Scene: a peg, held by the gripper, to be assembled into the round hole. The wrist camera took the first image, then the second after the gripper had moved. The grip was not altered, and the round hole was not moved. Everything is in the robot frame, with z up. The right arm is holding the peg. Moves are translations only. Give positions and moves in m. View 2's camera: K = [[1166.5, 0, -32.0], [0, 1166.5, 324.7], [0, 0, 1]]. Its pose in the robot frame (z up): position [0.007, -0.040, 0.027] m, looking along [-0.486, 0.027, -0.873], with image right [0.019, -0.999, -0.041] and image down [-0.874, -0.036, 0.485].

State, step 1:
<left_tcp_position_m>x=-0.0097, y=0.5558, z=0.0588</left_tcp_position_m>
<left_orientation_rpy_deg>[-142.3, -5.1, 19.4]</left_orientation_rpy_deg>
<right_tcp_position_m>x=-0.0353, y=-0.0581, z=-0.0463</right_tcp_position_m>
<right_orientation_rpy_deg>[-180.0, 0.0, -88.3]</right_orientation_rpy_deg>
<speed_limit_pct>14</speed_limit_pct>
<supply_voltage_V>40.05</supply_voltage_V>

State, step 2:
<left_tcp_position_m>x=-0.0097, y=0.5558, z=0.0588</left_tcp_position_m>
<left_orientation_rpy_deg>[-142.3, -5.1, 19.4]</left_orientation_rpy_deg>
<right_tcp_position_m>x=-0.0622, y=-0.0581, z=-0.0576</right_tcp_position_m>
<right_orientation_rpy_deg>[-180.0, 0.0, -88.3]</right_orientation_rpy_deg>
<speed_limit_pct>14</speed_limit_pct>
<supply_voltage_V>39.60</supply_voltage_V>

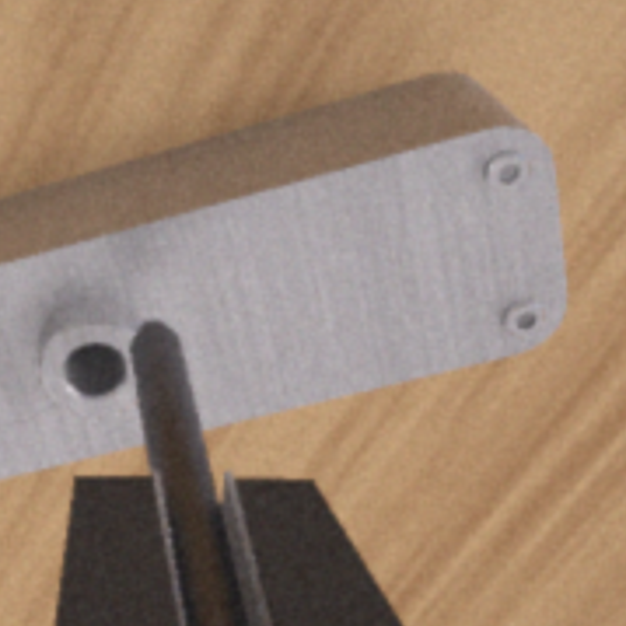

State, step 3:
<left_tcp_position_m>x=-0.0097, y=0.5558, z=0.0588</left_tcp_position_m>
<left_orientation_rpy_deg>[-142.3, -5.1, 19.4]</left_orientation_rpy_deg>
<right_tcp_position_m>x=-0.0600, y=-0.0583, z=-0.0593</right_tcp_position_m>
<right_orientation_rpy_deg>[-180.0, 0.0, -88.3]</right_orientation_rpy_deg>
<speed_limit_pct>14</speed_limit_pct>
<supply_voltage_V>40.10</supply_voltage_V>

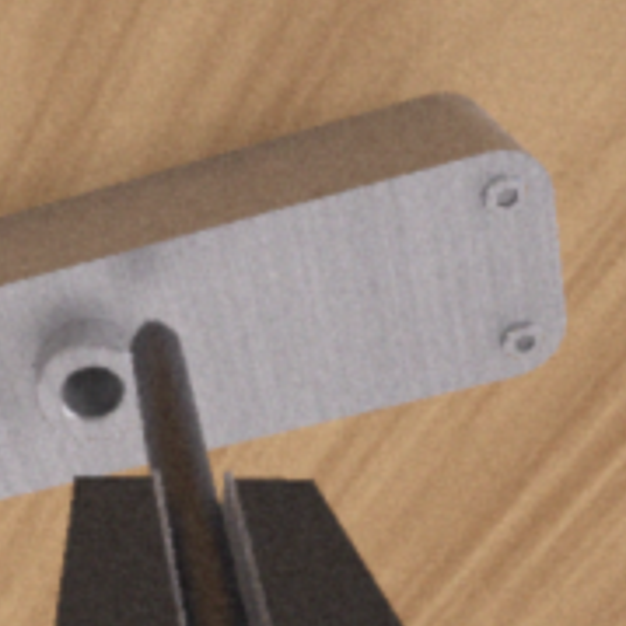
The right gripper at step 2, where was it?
x=-0.0622, y=-0.0581, z=-0.0576

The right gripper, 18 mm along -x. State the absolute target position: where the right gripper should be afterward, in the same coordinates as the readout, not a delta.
x=-0.0780, y=-0.0583, z=-0.0593

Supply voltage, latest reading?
40.10 V
